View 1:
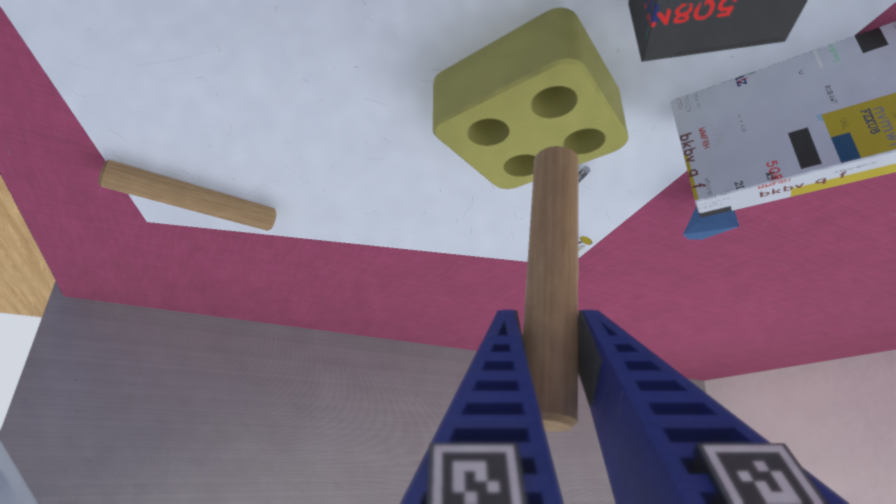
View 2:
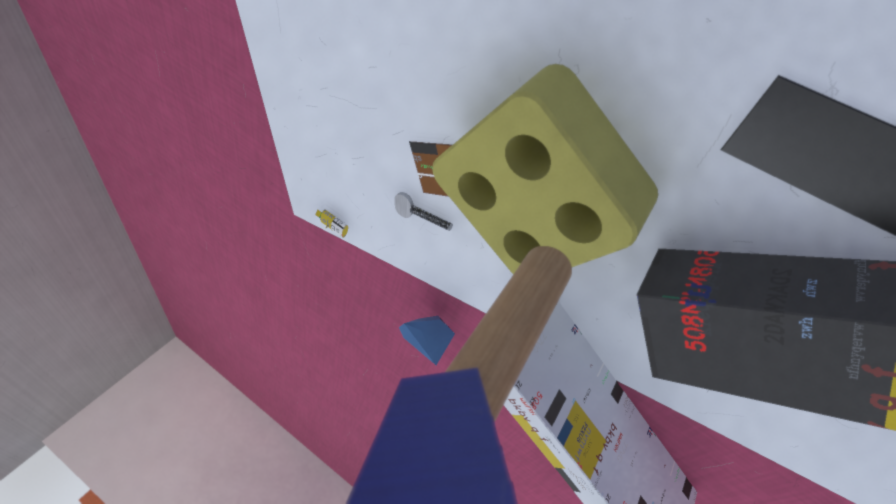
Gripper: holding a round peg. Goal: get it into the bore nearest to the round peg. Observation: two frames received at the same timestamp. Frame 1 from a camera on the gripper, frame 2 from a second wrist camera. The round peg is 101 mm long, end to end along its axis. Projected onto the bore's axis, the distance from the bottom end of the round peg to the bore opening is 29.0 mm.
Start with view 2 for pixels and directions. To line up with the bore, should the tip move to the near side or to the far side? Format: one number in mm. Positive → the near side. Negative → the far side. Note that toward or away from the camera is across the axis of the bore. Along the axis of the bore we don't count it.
-2

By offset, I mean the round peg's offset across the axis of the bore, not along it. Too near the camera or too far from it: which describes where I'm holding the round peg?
Too near the camera.

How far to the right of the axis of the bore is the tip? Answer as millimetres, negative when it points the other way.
0

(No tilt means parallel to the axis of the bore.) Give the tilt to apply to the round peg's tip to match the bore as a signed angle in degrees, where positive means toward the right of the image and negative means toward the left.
+1.9°

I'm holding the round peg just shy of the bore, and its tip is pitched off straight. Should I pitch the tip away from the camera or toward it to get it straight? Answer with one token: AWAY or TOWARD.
TOWARD

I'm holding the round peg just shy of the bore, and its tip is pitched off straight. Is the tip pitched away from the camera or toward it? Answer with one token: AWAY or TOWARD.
AWAY
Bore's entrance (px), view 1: (554,102)
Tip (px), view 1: (556,158)
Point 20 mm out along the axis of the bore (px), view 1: (558,141)
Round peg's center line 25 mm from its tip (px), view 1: (554,209)
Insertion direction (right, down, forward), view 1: [0.00, -0.91, 0.42]
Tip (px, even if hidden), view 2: (549,264)
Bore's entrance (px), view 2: (577,223)
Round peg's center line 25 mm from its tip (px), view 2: (524,305)
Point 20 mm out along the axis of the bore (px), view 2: (556,253)
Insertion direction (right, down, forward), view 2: [0.54, -0.59, 0.60]
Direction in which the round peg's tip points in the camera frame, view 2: [0.47, -0.49, 0.74]
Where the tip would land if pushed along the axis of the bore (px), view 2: (580,219)
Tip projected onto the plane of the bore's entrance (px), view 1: (549,100)

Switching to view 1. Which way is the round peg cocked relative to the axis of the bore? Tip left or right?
Right

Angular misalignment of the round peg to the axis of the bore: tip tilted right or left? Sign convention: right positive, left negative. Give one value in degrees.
6.1

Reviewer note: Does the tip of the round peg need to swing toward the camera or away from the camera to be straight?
The tip needs to swing 8.6° toward the camera.

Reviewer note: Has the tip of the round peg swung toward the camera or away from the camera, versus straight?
The tip has swung 8.6° away from the camera.
